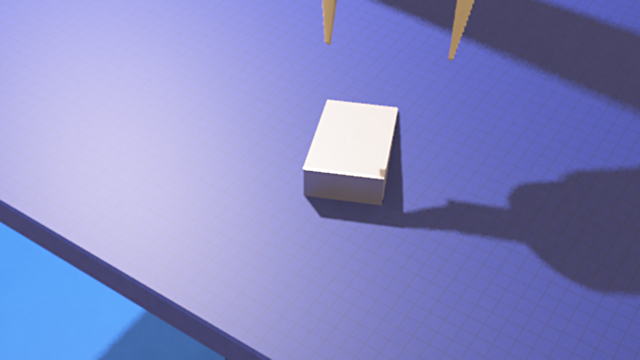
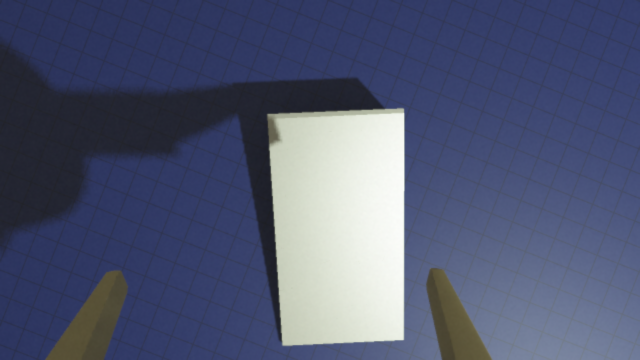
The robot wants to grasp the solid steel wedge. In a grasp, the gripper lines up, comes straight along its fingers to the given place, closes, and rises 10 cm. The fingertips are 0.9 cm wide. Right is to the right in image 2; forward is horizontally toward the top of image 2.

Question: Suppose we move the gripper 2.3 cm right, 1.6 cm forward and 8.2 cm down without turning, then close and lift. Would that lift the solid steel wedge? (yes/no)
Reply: yes

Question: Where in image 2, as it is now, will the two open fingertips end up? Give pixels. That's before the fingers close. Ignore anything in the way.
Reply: (250, 203) and (432, 202)

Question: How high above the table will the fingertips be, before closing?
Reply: 1.3 cm

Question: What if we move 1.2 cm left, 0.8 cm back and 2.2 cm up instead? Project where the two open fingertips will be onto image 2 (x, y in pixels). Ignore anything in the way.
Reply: (29, 338) and (400, 334)
